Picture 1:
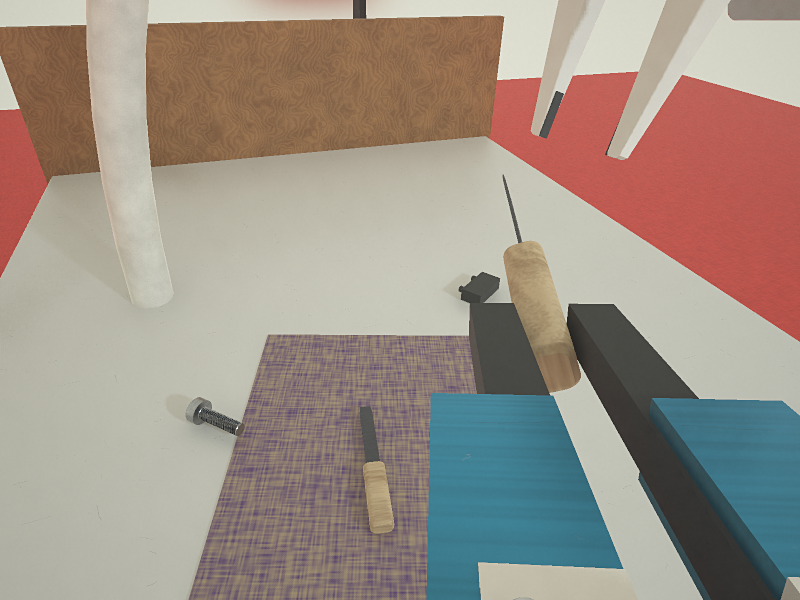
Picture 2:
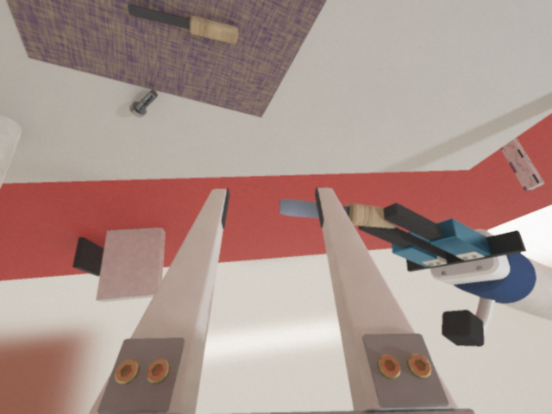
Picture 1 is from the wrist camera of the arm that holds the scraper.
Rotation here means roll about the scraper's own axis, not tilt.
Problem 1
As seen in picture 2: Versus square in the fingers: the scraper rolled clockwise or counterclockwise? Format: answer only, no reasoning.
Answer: clockwise
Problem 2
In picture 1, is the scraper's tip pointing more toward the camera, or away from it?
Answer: away
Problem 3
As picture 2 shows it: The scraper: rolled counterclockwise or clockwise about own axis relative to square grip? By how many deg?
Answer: clockwise, 19°
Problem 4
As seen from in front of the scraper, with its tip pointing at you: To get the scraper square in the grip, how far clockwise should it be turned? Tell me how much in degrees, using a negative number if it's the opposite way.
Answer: -19
